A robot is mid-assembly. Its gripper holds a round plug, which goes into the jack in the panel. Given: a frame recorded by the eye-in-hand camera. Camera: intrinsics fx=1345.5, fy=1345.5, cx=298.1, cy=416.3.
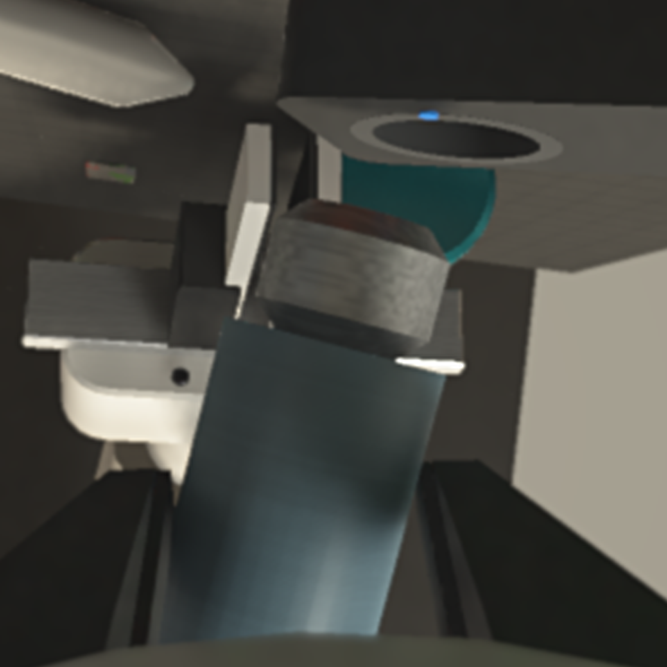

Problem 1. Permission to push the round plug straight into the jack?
No. Swing the round plug's back end 8° right and 3° toward the camera, pivoting on its tip. Shift the round plug 8.4 mm right and 12.7 mm away from the camera. Then guide it straight in.
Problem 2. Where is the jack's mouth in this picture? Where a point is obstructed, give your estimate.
(455, 140)
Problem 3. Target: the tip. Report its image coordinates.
(369, 215)
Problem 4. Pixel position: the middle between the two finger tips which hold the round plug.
(294, 486)
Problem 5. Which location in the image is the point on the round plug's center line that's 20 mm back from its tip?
(320, 399)
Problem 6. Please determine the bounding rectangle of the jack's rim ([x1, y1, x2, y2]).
[372, 119, 540, 158]
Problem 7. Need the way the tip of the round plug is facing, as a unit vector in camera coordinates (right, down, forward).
[0.25, -0.97, -0.06]
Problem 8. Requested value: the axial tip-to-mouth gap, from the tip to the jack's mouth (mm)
11.5
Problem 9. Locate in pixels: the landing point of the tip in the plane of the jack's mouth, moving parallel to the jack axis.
(381, 106)
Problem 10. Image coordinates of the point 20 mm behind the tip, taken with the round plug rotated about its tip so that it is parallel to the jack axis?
(347, 405)
